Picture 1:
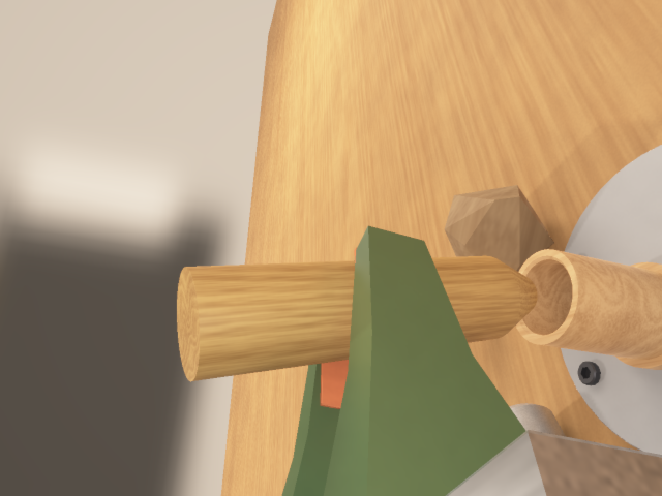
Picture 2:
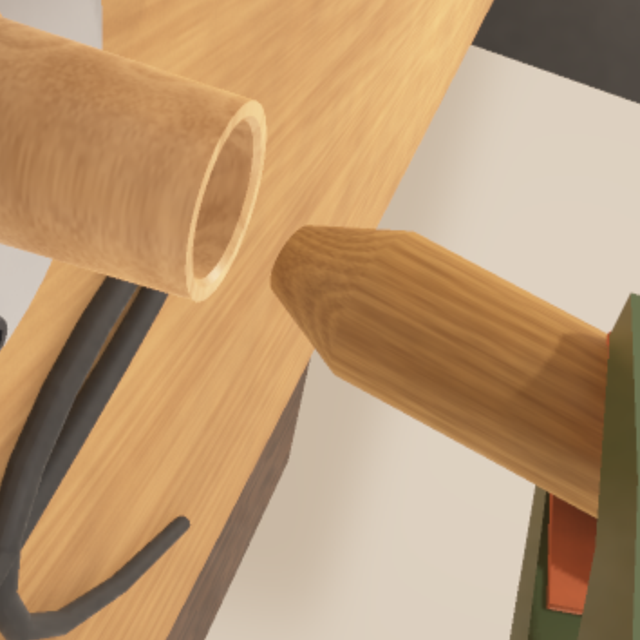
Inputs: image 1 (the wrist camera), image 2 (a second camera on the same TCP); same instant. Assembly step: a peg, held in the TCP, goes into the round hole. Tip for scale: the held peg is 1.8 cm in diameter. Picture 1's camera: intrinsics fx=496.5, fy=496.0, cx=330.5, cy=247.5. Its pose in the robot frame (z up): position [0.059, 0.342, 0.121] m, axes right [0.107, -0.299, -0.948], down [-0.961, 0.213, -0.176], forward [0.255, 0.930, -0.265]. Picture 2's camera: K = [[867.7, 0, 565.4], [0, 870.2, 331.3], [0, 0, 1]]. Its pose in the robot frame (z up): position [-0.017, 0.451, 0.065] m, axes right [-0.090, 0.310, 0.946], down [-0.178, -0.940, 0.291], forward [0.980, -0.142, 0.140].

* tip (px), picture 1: [522, 294]
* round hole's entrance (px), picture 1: [541, 296]
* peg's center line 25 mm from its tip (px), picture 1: [434, 301]
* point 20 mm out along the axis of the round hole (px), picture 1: [468, 283]
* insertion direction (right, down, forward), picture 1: [0.95, 0.18, 0.26]
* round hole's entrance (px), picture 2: [229, 202]
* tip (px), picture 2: [293, 259]
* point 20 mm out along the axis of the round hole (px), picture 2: [404, 257]
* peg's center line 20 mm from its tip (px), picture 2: [450, 343]
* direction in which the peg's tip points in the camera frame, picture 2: [-0.88, -0.47, 0.07]
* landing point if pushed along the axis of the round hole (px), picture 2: [217, 235]
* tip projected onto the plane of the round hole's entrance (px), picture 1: [553, 299]
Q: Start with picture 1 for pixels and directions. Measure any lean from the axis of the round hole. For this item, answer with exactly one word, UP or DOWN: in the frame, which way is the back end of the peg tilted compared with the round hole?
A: DOWN
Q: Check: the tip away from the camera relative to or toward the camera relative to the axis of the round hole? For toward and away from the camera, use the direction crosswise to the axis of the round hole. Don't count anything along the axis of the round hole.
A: toward
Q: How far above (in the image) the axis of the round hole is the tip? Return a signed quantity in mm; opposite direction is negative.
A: -0.3
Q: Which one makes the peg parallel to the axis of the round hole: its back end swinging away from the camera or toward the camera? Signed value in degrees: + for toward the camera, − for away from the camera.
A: -12
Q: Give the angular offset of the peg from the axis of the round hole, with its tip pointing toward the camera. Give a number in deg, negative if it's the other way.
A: -12
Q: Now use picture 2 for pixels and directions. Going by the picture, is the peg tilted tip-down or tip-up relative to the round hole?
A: tip-up
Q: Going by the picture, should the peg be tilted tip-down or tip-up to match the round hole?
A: tip-down
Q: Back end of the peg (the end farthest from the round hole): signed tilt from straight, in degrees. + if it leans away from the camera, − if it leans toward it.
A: -12°
